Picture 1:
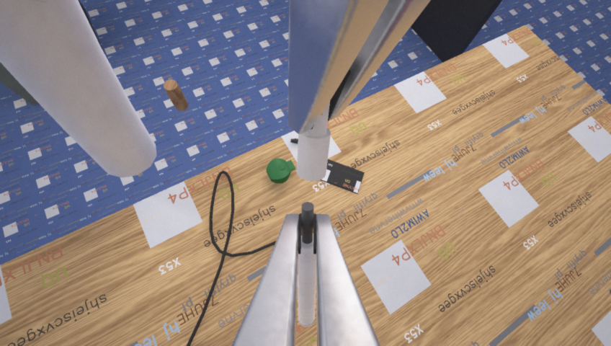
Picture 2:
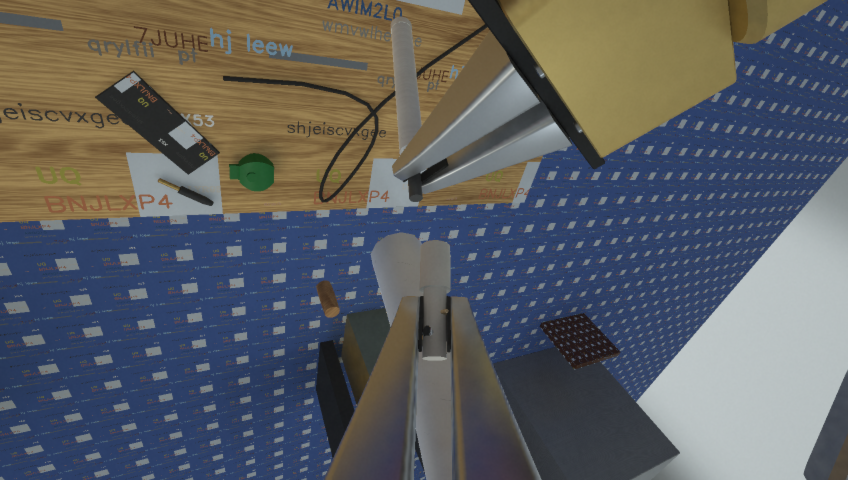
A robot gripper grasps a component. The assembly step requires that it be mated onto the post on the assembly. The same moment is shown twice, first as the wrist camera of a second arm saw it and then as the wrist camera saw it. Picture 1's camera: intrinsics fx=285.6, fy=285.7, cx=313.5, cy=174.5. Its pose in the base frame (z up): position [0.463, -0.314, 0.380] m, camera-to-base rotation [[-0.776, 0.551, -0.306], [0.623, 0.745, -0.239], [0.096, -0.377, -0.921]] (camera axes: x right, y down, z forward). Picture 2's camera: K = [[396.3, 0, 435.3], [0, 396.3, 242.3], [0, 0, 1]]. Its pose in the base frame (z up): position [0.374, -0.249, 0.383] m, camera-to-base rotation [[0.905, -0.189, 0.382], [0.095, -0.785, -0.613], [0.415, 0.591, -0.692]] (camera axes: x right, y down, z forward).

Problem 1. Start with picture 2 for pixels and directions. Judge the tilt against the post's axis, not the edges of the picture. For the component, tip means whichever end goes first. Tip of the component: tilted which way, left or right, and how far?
5.8° to the right

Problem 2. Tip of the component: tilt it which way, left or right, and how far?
5.8° to the left

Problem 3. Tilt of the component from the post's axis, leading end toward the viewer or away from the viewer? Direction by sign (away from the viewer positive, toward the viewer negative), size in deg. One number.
-0.3

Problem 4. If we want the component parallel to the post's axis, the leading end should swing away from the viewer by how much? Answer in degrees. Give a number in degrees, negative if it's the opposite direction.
+0.3

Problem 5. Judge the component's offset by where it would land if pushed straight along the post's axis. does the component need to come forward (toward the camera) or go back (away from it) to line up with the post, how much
back, 5.9 mm

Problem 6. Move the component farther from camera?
Yes
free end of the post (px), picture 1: [307, 206]
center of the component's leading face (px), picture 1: [311, 173]
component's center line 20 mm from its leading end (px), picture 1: [315, 124]
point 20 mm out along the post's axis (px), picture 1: [307, 172]
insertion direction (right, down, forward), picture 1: [-0.02, 0.78, 0.63]
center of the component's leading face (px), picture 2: [435, 246]
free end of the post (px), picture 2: [416, 198]
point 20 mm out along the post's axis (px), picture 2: [419, 240]
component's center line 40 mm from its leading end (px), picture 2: [434, 354]
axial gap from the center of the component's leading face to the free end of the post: 26.0 mm
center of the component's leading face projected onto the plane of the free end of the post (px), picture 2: [429, 189]
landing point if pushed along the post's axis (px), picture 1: [310, 219]

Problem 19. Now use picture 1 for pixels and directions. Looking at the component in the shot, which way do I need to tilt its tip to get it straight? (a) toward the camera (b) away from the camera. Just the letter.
b

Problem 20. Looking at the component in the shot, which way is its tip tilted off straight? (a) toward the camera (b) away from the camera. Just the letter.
a

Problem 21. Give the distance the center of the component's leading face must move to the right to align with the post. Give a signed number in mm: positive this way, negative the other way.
-1.3

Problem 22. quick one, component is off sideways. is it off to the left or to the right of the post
to the right
